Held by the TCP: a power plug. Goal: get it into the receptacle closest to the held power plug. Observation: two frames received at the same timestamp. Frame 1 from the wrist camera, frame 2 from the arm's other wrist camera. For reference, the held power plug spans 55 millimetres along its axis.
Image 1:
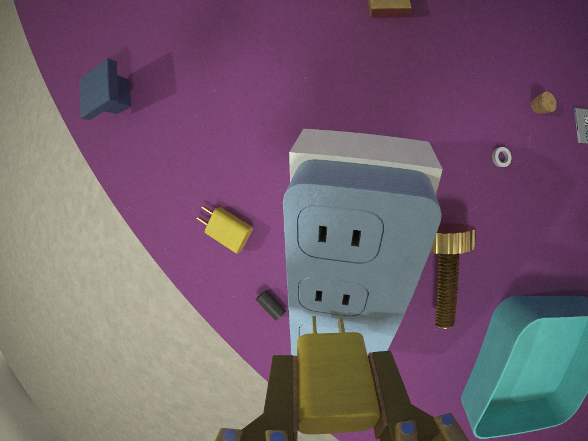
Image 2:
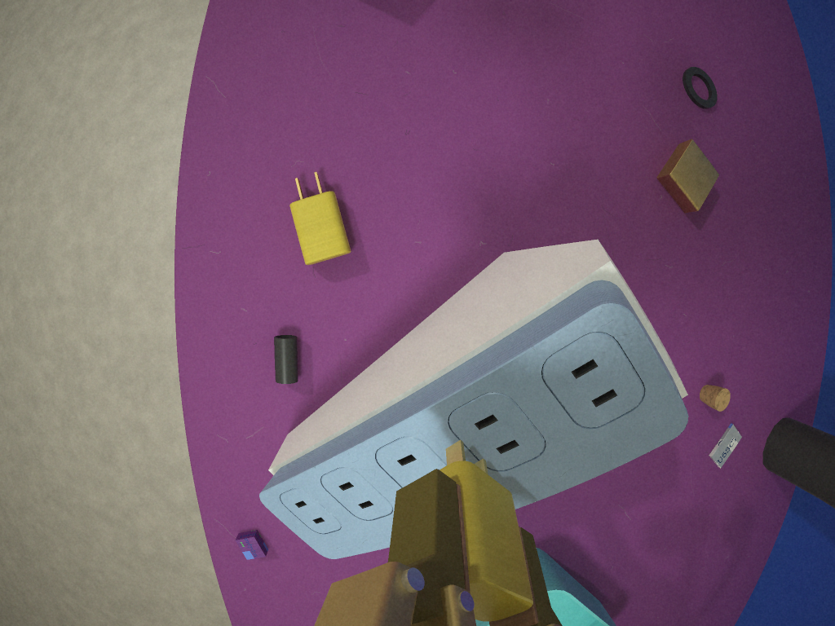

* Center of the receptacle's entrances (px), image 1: (332, 298)
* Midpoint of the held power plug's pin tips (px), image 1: (326, 319)
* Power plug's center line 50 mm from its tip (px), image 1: (337, 413)
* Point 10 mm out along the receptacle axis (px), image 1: (329, 315)
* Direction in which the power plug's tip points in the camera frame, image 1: [0.00, -0.45, 0.89]
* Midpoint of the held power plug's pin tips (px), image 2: (466, 454)
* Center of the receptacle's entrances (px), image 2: (497, 434)
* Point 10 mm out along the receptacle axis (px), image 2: (493, 454)
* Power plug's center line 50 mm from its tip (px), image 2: (481, 586)
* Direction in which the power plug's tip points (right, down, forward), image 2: [0.00, -0.45, 0.89]
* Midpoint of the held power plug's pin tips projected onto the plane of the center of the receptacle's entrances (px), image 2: (468, 445)
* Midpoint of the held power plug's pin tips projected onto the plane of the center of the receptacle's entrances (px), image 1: (328, 311)

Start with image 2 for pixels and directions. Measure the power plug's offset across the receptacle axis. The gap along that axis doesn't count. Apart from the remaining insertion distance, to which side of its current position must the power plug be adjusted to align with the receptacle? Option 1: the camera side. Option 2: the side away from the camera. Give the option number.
1

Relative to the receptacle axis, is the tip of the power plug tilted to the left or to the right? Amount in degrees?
Left, 16°

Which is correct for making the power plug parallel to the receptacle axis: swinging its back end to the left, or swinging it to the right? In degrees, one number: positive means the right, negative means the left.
-16

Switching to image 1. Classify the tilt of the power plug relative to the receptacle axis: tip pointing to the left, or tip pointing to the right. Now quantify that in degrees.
Left, 12°

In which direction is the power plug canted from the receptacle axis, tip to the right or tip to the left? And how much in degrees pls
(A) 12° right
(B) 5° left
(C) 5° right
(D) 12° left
D
